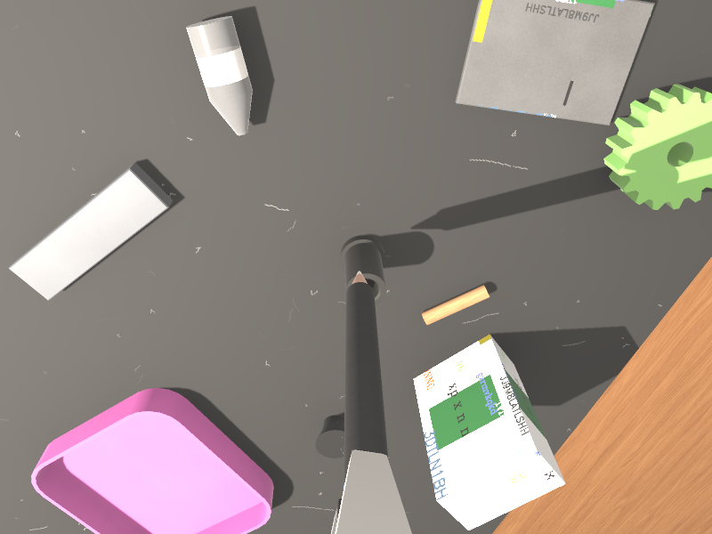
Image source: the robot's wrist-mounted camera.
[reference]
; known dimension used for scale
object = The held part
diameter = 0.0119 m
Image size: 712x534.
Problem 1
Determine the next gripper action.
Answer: Swing the held part's rear end 5 degrees away from the camera, pivoting on its leading end. Shift the held part 2.3 mm right and 11.4 mm away from the camera. Then push it straight in.
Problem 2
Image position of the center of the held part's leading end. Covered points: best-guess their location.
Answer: (359, 272)
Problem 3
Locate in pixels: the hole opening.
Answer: (366, 291)
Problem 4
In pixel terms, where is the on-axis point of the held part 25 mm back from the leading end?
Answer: (360, 297)
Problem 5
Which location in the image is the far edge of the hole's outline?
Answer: (367, 302)
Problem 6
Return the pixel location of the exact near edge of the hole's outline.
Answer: (365, 279)
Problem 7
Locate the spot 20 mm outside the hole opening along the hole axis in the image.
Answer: (368, 315)
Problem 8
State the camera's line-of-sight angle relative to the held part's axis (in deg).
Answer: 25 degrees
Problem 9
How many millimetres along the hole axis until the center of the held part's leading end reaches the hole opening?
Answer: 1.3 mm
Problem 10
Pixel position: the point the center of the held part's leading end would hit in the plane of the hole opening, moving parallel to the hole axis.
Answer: (359, 270)
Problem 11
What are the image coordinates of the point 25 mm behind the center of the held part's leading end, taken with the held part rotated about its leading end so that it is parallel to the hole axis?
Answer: (361, 302)
